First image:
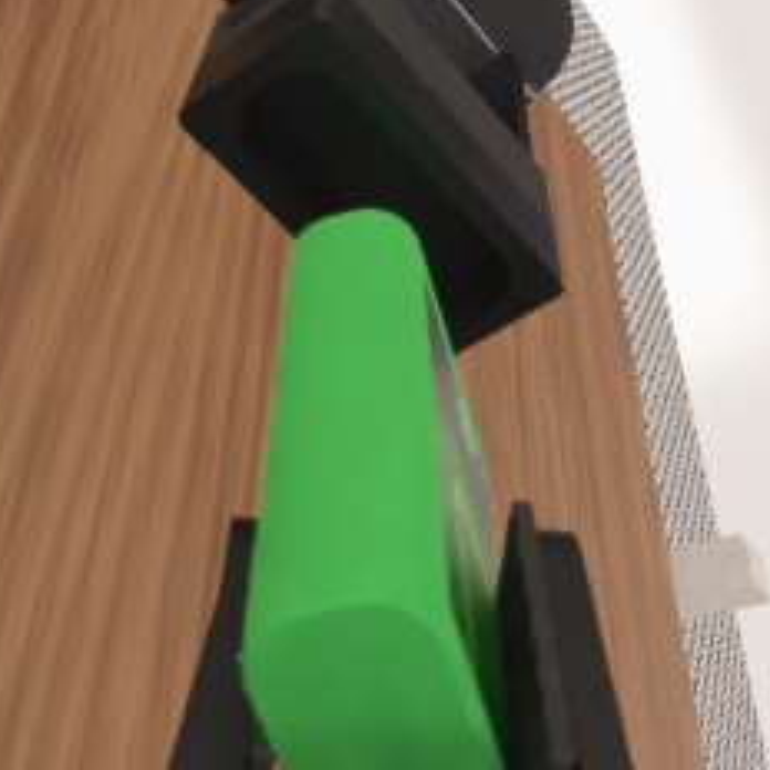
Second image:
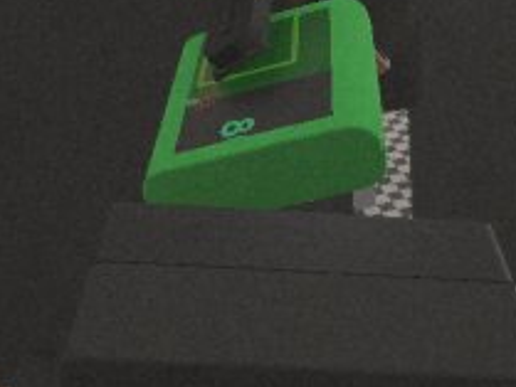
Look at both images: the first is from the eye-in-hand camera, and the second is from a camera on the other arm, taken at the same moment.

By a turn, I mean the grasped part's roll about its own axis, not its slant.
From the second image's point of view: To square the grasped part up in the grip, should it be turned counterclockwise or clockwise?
counterclockwise

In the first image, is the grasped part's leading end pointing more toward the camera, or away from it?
away

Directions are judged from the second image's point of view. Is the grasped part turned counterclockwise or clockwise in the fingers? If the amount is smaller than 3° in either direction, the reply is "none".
clockwise
